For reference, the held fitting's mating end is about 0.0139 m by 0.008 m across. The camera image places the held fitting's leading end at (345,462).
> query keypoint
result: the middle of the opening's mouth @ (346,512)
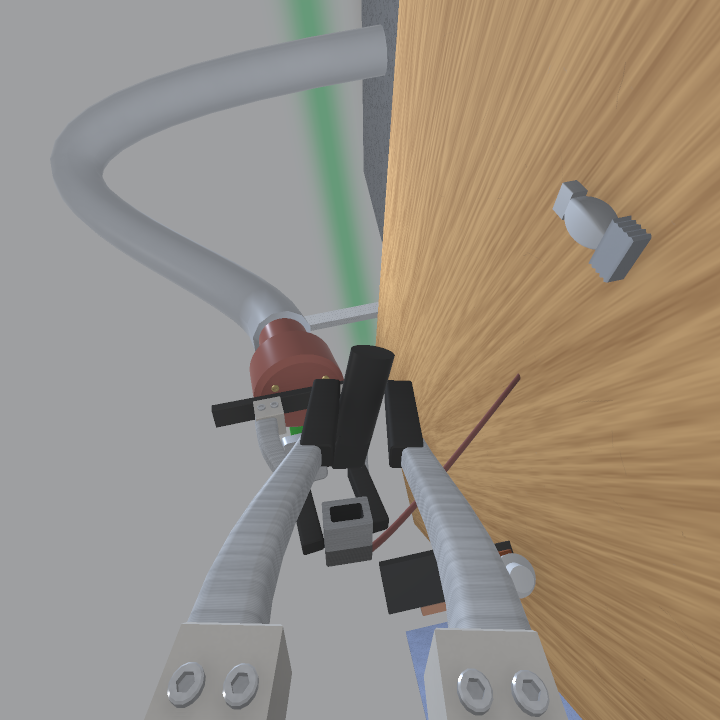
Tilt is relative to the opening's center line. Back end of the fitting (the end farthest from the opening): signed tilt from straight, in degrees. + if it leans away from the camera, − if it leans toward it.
2°
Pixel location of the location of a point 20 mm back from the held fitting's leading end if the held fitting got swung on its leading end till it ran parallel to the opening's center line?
(344,421)
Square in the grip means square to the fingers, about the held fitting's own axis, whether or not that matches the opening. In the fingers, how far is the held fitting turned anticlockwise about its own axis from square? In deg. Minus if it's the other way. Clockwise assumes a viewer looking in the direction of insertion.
18
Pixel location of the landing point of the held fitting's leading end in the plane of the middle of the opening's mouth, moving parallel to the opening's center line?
(346,512)
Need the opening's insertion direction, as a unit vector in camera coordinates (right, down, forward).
[0.00, 0.90, 0.44]
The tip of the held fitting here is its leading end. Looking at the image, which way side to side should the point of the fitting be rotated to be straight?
Right
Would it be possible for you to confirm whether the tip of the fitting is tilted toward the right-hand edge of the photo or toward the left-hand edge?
It is tilted toward the left-hand edge.
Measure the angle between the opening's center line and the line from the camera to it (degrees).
41
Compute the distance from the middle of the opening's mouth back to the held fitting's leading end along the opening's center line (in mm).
28
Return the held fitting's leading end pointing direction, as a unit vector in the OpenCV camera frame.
[-0.21, 0.89, 0.39]
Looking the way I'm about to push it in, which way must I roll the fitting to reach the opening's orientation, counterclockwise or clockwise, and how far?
Clockwise, 7°.
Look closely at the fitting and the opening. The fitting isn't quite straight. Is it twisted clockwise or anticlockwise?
anticlockwise
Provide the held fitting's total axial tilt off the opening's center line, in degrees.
13
